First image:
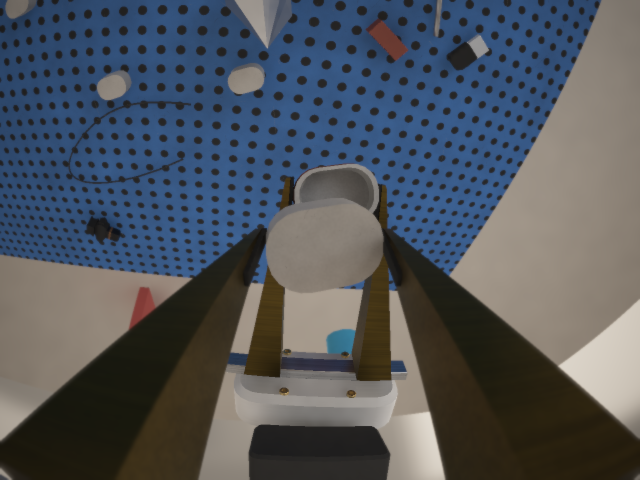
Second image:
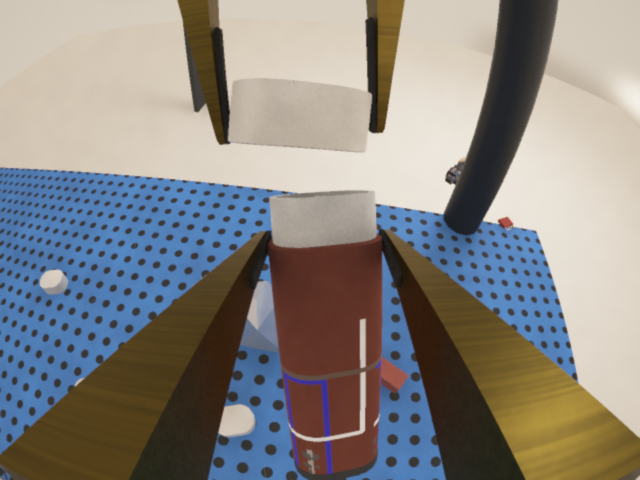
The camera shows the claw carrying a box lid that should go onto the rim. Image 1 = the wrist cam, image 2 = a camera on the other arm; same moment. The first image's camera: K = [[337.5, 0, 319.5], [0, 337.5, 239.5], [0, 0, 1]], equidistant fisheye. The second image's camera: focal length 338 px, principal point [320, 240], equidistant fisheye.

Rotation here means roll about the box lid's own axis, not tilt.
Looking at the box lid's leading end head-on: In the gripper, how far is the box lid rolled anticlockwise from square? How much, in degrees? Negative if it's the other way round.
-8
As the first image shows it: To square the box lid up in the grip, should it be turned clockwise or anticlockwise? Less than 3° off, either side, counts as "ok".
Clockwise
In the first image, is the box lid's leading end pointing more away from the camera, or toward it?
Away
